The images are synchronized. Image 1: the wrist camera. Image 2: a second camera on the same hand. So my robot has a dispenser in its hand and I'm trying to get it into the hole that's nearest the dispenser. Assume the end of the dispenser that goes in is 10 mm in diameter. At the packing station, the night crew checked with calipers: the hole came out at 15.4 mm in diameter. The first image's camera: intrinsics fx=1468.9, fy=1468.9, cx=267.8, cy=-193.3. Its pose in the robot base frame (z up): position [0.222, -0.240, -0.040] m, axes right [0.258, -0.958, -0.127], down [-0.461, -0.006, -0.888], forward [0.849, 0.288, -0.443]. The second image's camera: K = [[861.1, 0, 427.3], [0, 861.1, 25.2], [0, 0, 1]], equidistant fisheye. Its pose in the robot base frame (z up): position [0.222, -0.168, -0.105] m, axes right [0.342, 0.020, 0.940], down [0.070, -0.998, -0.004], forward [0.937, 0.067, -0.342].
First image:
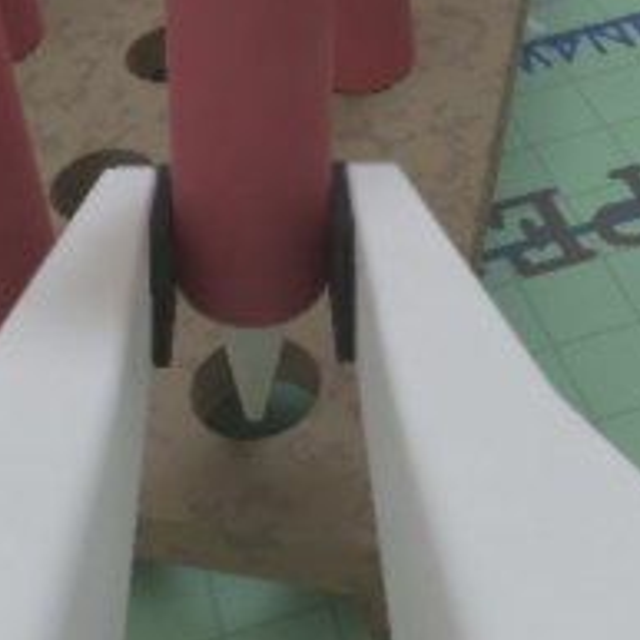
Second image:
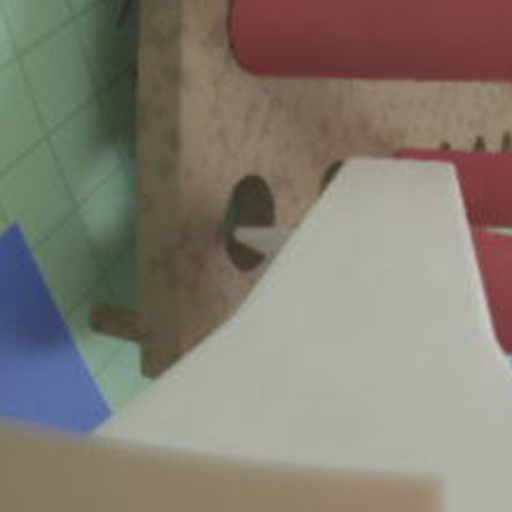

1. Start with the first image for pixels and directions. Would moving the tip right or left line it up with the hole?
right
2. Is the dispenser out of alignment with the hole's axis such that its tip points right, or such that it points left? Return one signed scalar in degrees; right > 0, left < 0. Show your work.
Tip at (254, 414)
50 mm back along its center line: (249, 52)
If it were straight, that would be at (187, 56)
The difference has a component of 61.4 px right
At about 10.16 px/mm, that's 61.4 / 10.16 = 6.0 mm
Its rear end leans asin(6.0 / 50) = 7° that way, so its tip points left
=> -7
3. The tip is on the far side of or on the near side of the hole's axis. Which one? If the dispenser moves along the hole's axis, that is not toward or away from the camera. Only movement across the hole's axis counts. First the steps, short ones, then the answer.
The first image: tip at (254, 414), hole at (255, 385)
The second image: tip at (237, 233), hole at (250, 222)
Let g be the gap along the axis, d the offset away from the first image's camera, and s the offset to the right in the first image
s ≈ -0.7 mm
In the first image it looks -2.9 mm out along the axis: 0.68 g + 0.74 d = -2.9
In the second image it looks 1.9 mm across the axis (down is positive): -0.58 d + 0.82 s = 1.9
Solving: g = 0.4 mm, d = -4.3 mm
=> near side
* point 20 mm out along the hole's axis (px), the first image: (231, 256)
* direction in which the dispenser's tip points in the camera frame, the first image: [0.01, 0.90, 0.44]
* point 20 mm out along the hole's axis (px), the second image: (368, 235)
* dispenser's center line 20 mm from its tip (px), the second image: (358, 262)
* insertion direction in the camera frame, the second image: [-0.94, 0.00, 0.34]
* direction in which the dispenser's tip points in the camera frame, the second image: [-0.94, -0.12, 0.32]
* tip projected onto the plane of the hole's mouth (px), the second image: (236, 233)
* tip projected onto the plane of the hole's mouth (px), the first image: (254, 415)
